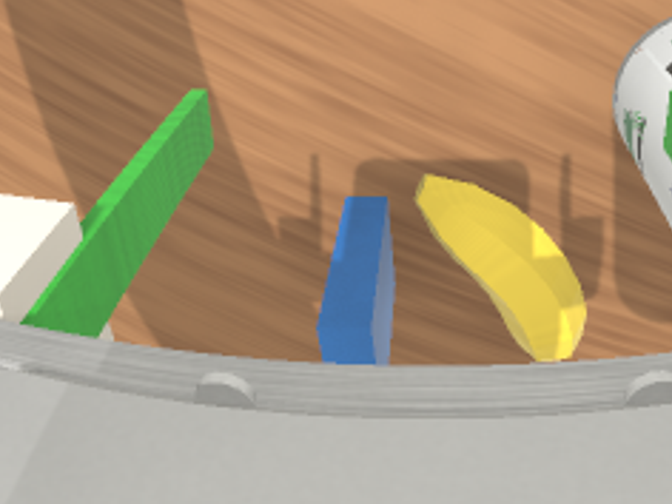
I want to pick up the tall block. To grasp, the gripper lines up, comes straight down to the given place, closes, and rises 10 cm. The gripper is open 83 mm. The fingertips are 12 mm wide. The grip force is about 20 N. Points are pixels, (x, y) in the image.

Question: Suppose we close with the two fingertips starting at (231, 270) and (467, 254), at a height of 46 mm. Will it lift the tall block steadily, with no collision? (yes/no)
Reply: yes
